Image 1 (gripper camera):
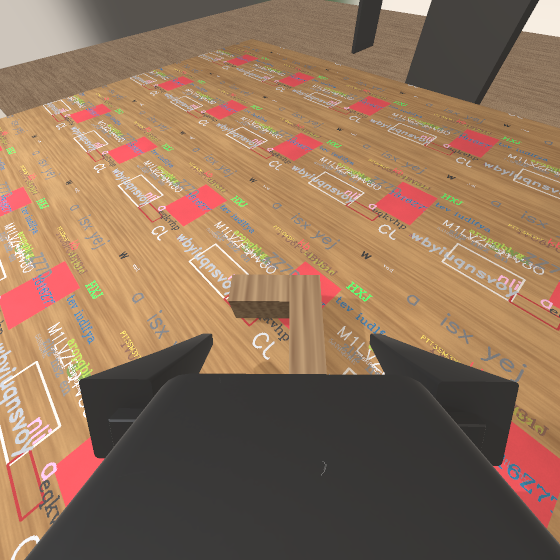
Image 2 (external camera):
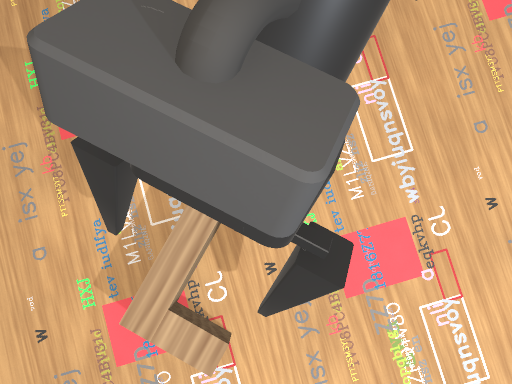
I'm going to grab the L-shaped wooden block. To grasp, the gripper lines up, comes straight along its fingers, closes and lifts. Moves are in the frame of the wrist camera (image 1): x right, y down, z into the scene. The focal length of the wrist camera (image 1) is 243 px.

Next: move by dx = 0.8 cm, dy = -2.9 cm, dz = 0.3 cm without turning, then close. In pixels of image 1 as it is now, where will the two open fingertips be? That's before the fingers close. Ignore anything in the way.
(226, 291) and (381, 290)

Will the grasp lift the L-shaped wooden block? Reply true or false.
false
